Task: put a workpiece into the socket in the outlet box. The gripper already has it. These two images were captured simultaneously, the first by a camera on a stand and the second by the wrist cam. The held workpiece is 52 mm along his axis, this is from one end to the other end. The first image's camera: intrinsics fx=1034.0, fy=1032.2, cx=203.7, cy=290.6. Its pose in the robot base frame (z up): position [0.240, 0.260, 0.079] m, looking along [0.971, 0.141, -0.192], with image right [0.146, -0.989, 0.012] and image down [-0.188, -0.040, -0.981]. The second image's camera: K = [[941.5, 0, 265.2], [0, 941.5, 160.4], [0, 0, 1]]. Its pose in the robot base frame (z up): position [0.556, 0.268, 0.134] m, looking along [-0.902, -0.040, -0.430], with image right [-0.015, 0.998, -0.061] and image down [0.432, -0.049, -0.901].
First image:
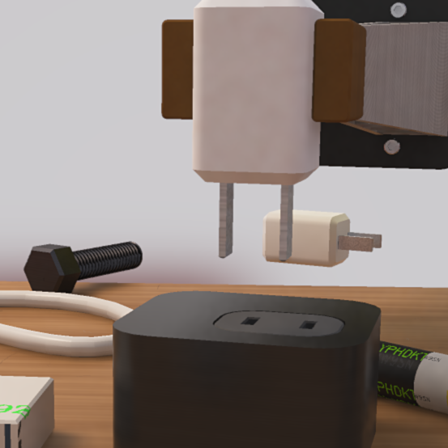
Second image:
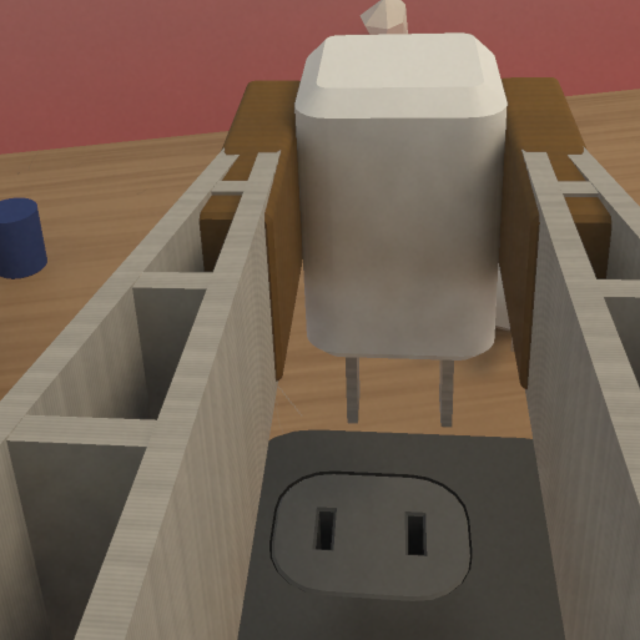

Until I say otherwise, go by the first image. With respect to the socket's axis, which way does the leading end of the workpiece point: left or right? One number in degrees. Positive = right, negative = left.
0
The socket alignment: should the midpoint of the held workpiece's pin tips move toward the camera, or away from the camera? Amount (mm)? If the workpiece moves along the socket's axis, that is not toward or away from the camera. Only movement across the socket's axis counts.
away, 6 mm
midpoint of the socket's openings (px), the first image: (279, 322)
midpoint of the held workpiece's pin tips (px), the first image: (255, 257)
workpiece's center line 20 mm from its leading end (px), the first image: (257, 161)
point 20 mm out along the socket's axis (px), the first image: (281, 231)
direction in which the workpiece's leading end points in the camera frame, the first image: [-0.01, 0.98, 0.19]
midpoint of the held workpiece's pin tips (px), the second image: (399, 411)
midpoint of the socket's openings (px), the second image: (370, 530)
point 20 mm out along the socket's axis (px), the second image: (367, 419)
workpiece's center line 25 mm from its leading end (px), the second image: (399, 258)
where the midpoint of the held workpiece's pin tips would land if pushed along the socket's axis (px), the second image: (399, 493)
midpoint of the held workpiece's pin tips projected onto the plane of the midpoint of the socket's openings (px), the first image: (253, 328)
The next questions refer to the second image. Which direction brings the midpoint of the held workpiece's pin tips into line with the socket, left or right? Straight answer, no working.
left
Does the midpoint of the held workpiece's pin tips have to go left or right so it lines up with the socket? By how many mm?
left, 4 mm
